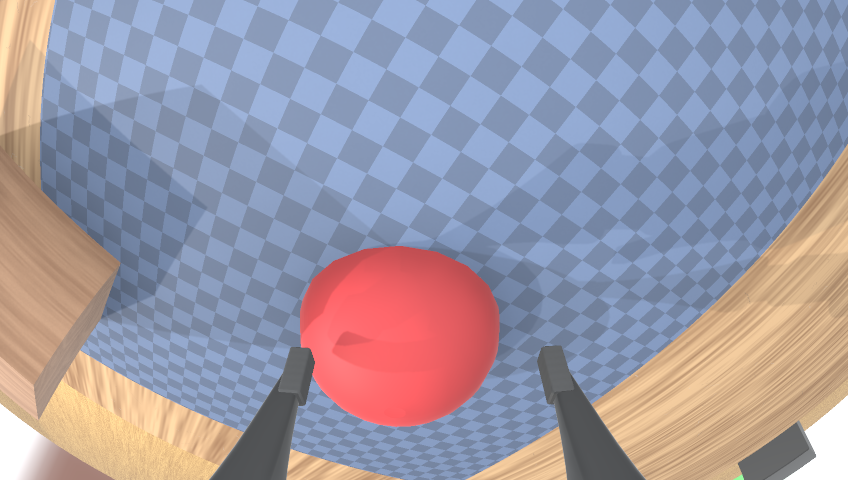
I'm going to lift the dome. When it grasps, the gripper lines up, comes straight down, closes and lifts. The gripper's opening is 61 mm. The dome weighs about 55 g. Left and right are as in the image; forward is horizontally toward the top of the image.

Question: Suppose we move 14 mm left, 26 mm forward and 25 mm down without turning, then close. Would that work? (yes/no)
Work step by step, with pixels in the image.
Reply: Open fingertips: (271, 224) and (487, 222)
Their height above the table: 5 mm
Way in: clear.
Between the pads: nothing. They close 10 mm to the side of it.
Answer: no
